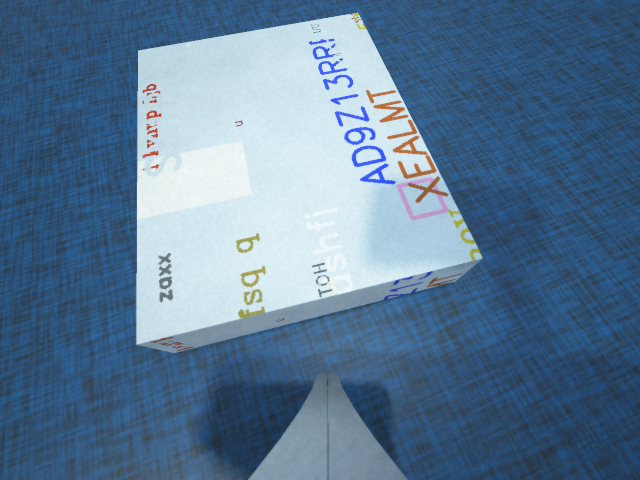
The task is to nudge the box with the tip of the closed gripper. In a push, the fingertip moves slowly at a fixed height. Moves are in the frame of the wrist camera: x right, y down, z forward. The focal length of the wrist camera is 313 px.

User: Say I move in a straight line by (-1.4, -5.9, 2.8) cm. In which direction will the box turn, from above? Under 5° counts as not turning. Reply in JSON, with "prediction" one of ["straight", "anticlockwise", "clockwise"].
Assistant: {"prediction": "straight"}

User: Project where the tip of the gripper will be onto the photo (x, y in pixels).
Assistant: (290, 202)
